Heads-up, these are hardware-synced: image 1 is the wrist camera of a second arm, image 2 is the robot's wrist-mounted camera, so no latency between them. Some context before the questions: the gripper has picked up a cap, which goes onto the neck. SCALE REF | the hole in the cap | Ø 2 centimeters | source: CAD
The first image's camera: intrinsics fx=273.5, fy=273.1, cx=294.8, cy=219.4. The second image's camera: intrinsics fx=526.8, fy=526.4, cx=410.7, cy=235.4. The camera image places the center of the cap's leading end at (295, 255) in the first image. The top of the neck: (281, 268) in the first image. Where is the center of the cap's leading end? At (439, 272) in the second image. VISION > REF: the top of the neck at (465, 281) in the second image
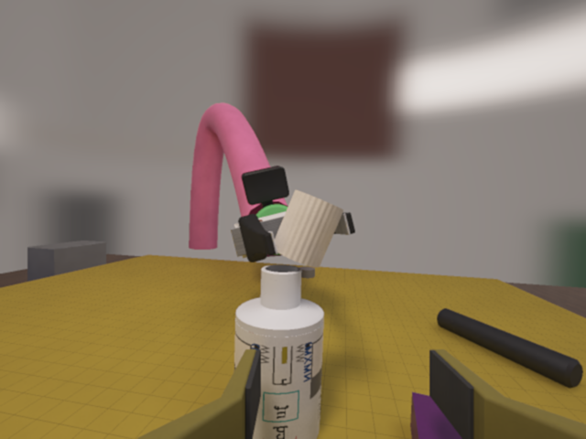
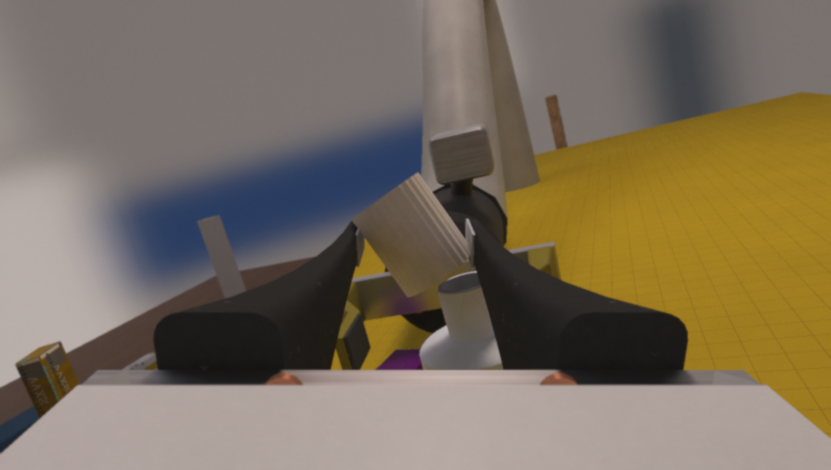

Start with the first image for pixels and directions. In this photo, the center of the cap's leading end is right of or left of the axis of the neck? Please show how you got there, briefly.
Bottom at (295, 255), neck at (281, 268)
Gap along the axis ≈ 5.9 mm
Pushed straight on, it lands at (295, 267)
Its miss has a component of 13.8 px right
Scale that way ≈ 2.02 px/mm
Offset = 13.8 / 2.02 = 6.8 mm
So: right

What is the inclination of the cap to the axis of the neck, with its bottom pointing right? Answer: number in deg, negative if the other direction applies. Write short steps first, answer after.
Bottom at (295, 255)
30 mm back along its center line: (319, 200)
If it were straight, that would be at (297, 196)
The difference has a component of 21.3 px right
At about 2.01 px/mm, that's 21.3 / 2.01 = 10.6 mm
Its upper end leans asin(10.6 / 30) = 21° that way, so its bottom points left
So: -21

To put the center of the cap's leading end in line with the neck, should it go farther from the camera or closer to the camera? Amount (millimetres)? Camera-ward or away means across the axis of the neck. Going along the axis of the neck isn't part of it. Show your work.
The first image: bottom at (295, 255), neck at (281, 268)
The second image: bottom at (439, 272), neck at (465, 281)
Let g be the gap along the axis, d the offset away from the first image's camera, and s the offset to the right in the first image
s ≈ 6.8 mm
In the first image it looks 6.5 mm out along the axis: 0.98 g + 0.22 d - 0.01 s = 6.5
In the second image it looks 4.7 mm out along the axis: 0.95 g - 0.3 d + 0.04 s = 4.7
Solving: g = 5.9 mm, d = 3.8 mm
So: 3.8 mm closer
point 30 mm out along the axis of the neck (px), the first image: (283, 207)
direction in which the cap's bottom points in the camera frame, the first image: [-0.39, 0.92, 0.07]
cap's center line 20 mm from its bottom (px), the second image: (403, 222)
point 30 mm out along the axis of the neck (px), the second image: (442, 194)
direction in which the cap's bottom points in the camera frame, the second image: [0.58, 0.81, 0.07]
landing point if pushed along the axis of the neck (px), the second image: (444, 289)

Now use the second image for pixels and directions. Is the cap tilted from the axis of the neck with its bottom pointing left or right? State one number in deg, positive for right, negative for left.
20

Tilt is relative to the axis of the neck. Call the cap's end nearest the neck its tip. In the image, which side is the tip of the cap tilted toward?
Right
